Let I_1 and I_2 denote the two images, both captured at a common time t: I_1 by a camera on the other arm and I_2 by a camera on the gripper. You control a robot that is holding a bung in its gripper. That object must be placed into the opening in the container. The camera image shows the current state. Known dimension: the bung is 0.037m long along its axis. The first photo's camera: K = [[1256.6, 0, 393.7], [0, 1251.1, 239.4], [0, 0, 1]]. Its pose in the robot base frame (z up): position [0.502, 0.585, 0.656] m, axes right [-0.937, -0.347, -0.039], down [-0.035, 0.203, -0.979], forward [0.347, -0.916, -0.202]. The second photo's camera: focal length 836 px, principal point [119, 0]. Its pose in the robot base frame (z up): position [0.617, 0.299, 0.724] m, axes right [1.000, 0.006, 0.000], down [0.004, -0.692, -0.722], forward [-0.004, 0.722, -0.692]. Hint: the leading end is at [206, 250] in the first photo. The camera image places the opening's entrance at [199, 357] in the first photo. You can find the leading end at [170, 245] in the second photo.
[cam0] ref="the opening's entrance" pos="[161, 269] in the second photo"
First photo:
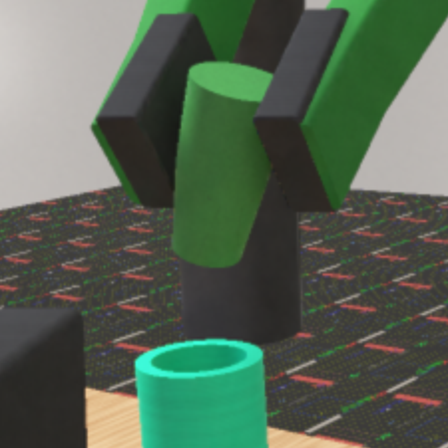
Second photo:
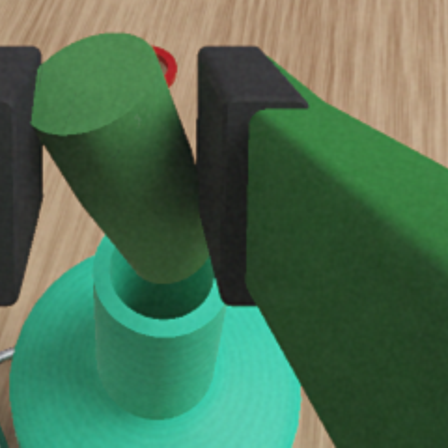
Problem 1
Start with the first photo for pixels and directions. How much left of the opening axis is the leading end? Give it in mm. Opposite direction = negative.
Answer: -3
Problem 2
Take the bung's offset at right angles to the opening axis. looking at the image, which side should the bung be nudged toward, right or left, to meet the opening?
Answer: left
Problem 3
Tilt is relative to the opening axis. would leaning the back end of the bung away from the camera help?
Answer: yes
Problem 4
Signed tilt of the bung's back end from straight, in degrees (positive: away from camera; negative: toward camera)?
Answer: -16°
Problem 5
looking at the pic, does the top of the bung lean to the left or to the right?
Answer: right
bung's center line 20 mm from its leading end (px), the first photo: [224, 160]
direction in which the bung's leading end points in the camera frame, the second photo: [0.33, 0.76, 0.55]
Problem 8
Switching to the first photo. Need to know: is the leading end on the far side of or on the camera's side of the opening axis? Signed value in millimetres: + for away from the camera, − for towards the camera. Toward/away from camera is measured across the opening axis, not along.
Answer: +6
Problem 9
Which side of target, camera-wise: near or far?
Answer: Far.
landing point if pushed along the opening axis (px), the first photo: [213, 348]
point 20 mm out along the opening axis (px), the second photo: [166, 208]
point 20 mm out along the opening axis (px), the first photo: [192, 260]
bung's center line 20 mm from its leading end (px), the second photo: [129, 162]
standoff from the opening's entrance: 20 mm
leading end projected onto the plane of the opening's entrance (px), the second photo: [165, 305]
